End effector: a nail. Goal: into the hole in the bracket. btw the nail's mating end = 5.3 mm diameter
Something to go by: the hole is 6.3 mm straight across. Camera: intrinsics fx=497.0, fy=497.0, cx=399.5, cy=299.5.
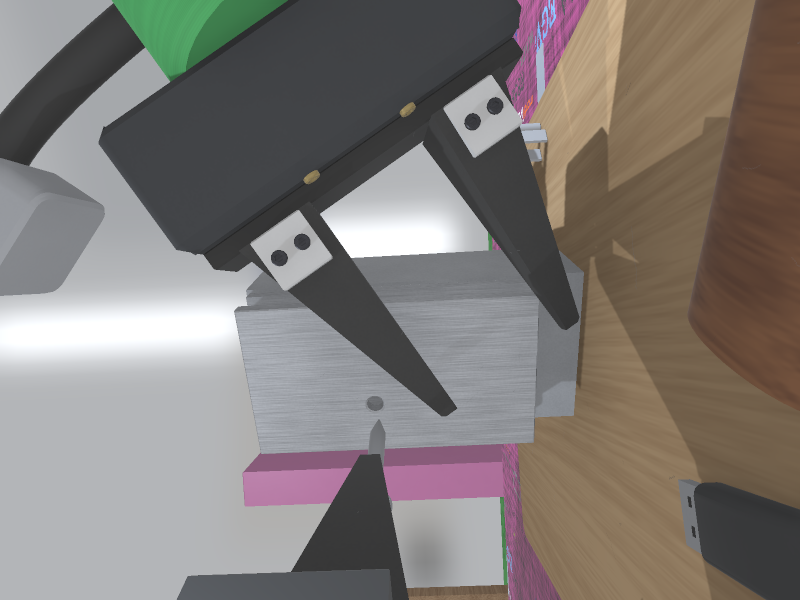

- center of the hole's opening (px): (375, 404)
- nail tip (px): (379, 420)
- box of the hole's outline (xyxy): [366, 397, 383, 411]
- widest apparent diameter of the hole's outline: 17 px
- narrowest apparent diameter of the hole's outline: 14 px
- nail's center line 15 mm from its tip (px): (376, 446)
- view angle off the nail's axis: 34.5°
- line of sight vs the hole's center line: 32.4°
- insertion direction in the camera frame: [0.01, -0.35, 0.94]
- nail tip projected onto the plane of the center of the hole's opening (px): (380, 404)
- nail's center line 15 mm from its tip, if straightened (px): (376, 446)
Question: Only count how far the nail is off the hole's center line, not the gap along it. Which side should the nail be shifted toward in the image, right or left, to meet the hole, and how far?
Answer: Left, 2.0 mm
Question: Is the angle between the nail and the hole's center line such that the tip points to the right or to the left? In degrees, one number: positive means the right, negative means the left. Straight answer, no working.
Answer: -0.1
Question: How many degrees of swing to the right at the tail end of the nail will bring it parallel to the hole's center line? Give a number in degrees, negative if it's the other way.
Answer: -0.1
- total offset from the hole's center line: 2.0 mm
